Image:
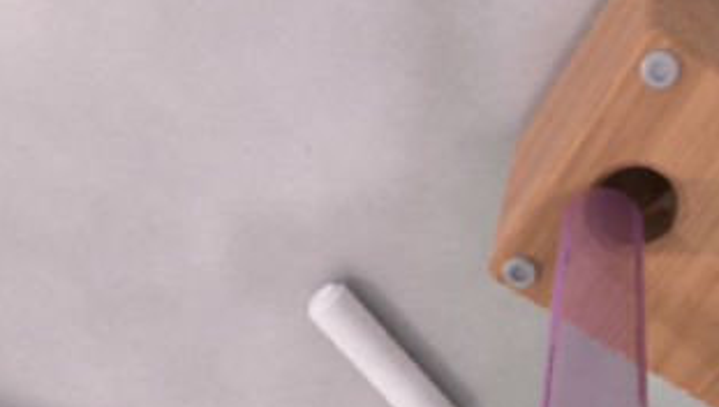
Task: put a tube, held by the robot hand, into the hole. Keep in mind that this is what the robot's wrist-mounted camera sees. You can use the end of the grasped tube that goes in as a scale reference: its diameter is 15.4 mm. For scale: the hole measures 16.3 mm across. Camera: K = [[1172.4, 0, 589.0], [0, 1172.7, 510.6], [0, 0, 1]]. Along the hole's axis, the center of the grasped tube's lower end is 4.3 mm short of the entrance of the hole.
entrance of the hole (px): [636, 210]
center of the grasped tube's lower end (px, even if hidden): [601, 225]
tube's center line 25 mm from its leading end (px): [599, 282]
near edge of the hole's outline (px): [638, 169]
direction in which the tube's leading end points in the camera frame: [0.03, -0.59, 0.81]
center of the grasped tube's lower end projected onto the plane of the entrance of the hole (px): [602, 215]
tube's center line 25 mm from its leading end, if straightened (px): [598, 289]

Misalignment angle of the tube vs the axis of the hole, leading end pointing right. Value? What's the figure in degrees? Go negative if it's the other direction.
0

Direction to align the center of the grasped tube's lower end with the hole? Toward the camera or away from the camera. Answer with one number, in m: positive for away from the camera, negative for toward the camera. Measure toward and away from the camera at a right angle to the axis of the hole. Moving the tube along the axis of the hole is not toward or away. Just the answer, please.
-0.0011

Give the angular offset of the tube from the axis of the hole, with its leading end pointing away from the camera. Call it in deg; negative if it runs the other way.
3

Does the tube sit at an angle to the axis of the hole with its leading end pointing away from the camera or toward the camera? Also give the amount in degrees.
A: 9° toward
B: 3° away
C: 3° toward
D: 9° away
B
